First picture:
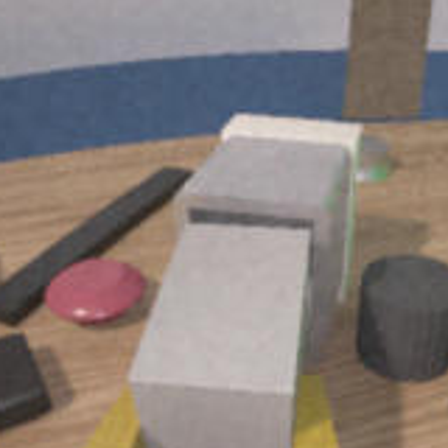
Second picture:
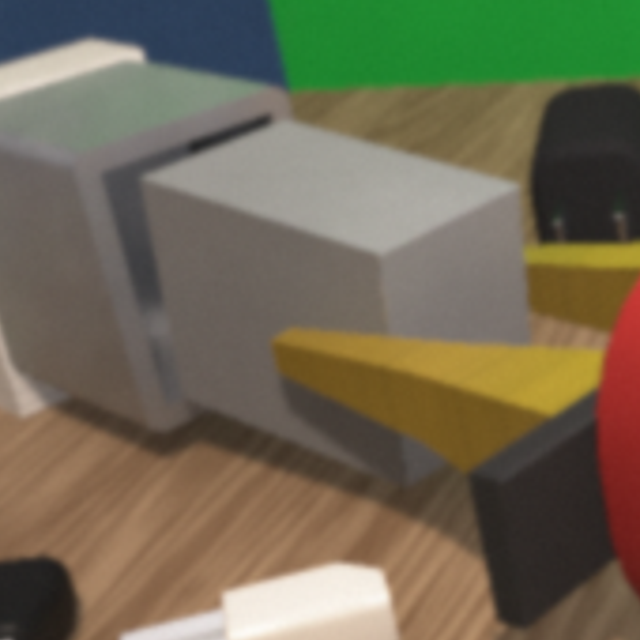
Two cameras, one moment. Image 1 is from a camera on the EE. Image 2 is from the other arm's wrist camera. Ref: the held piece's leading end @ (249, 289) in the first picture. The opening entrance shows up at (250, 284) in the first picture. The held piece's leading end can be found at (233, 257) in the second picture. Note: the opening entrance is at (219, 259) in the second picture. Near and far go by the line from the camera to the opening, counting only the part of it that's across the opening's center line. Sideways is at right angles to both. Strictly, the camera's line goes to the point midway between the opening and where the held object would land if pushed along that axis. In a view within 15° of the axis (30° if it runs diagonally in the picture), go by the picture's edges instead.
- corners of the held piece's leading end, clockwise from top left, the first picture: (186, 222), (310, 229), (305, 348), (198, 340)
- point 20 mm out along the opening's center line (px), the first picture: (232, 323)
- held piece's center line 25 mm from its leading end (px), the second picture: (328, 290)
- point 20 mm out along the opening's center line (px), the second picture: (281, 278)
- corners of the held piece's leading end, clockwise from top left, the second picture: (138, 177), (285, 119), (315, 327), (181, 396)
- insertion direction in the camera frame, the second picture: [-0.76, -0.23, 0.61]
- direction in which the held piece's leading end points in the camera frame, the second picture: [-0.83, -0.28, 0.48]
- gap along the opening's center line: 4.3 mm
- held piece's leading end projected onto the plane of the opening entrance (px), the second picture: (220, 253)
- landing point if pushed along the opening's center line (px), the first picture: (252, 282)
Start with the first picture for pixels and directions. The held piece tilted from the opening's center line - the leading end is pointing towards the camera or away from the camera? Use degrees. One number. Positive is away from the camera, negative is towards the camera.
-4
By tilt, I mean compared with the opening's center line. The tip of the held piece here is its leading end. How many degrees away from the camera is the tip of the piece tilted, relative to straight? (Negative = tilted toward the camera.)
-4°
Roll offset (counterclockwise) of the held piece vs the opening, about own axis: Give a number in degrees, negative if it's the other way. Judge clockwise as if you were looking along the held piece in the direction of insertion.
-1
